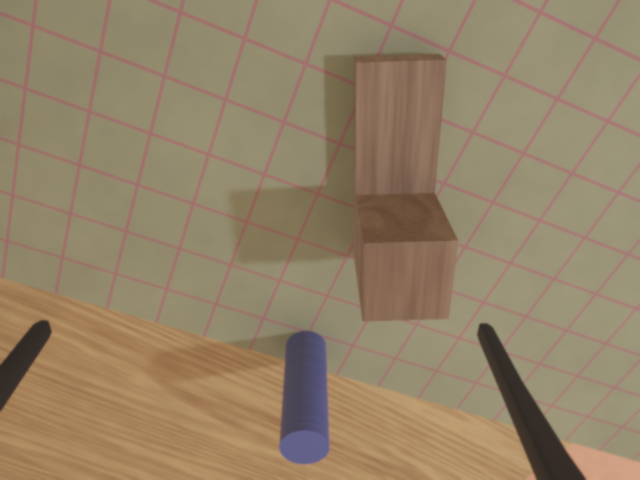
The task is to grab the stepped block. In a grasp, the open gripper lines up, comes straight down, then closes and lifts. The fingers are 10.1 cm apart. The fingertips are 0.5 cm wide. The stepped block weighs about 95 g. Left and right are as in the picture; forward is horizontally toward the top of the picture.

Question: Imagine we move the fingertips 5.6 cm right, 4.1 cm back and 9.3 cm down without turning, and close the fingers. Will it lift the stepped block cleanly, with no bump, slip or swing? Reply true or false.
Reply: false

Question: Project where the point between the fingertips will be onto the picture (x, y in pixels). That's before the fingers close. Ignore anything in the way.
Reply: (417, 263)

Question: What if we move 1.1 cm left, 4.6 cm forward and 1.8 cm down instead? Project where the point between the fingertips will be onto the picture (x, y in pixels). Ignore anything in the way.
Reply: (213, 112)

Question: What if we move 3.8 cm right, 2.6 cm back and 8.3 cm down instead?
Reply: (379, 244)
